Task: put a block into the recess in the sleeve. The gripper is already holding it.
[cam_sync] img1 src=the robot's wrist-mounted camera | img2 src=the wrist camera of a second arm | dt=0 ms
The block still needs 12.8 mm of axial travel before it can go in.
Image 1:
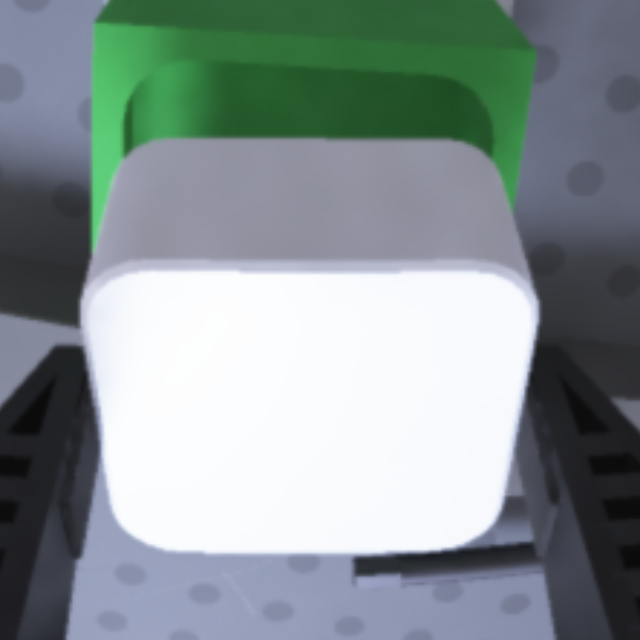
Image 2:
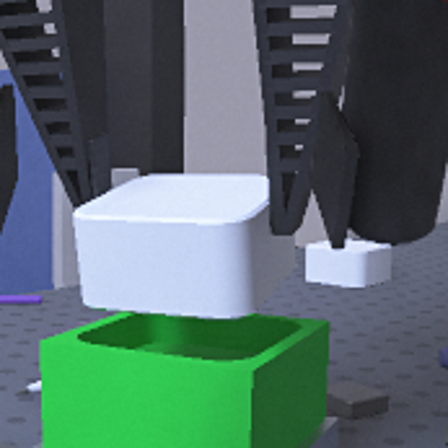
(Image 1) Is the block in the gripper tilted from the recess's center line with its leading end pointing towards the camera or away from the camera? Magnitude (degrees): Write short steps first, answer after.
If it were straight, the block would be seen about 30° from end-on
It's seen about 40° from end-on
Its back end leans 40 - 30 = 10° away from the camera, so its leading end points towards the camera
Final answer: 10 deg towards

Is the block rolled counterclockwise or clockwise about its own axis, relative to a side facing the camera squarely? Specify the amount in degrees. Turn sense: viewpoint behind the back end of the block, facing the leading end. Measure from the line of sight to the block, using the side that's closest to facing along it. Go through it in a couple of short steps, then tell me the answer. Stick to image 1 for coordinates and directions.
Across its leading end, its midline runs from x=130, y=289 to x=481, y=289
Square to the camera, that would run from x=130, y=292 to x=481, y=287
So it's rolled about 1° clockwise
Final answer: 1 deg clockwise

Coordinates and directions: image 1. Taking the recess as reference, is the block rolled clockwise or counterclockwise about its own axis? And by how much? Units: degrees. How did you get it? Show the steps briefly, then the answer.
Across its leading end, its midline runs from x=130, y=289 to x=481, y=289
Matched to the recess, that would run from x=129, y=280 to x=480, y=298
So it's rolled about 4° counterclockwise
Final answer: 4 deg counterclockwise

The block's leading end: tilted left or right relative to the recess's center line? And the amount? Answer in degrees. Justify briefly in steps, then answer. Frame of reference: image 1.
Leading end at x=306, y=291
20 mm back along its center line: x=308, y=403
If it were straight, that would be at x=310, y=380
The difference has a component of 3.9 px left
At about 9.0 px/mm, that's 3.9 / 9.0 = 0.4 mm
Its back end leans asin(0.4 / 20) = 1° that way, so its leading end points right
Final answer: 1 deg right

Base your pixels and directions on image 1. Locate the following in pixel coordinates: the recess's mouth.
x=301, y=239

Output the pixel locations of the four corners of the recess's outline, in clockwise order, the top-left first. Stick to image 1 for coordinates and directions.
x=124, y=55, x=502, y=78, x=456, y=391, x=122, y=376

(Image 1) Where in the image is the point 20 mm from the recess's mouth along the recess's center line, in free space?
x=305, y=313

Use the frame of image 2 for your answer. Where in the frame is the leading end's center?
x=192, y=284

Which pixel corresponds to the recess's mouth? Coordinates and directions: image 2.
x=192, y=331

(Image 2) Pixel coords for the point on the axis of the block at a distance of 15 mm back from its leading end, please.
x=188, y=229

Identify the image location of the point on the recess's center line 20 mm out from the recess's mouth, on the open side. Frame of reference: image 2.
x=193, y=257

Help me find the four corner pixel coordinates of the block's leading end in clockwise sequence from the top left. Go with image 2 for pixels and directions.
x=76, y=308, x=150, y=255, x=298, y=262, x=246, y=322

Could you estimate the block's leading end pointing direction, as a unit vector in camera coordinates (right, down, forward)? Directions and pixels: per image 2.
[0.08, 0.97, 0.23]

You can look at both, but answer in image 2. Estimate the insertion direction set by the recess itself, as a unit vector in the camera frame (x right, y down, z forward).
[0.00, 1.00, 0.08]

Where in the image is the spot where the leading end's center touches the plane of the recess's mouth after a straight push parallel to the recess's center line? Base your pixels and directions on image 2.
x=192, y=332

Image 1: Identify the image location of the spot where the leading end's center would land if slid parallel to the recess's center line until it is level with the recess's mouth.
x=303, y=246

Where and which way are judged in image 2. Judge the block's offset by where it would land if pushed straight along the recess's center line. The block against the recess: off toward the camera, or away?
toward the camera
